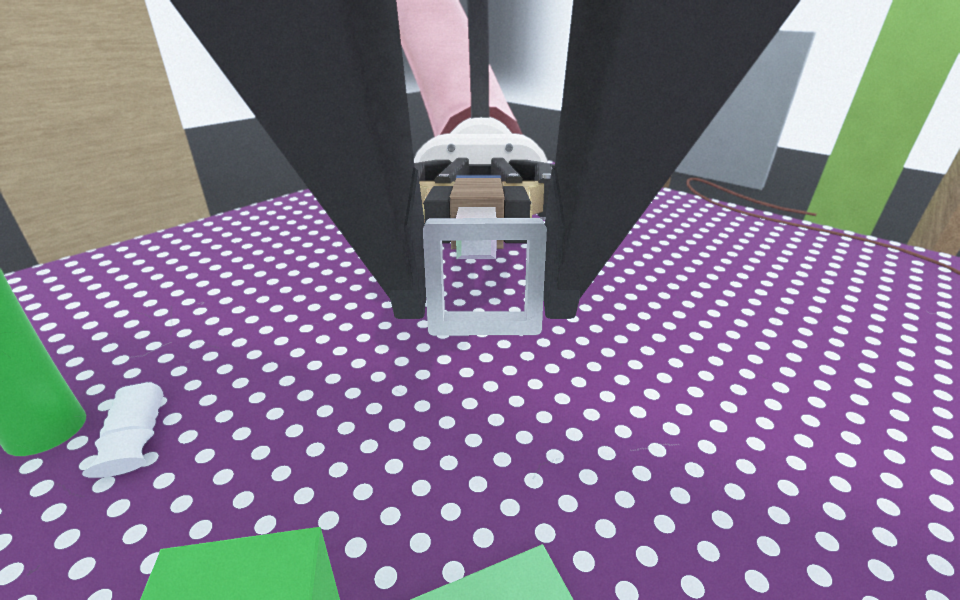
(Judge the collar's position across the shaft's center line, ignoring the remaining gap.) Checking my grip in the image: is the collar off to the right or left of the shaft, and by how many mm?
Right, 2.6 mm
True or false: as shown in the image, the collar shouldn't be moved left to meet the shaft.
False
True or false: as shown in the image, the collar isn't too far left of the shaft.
True
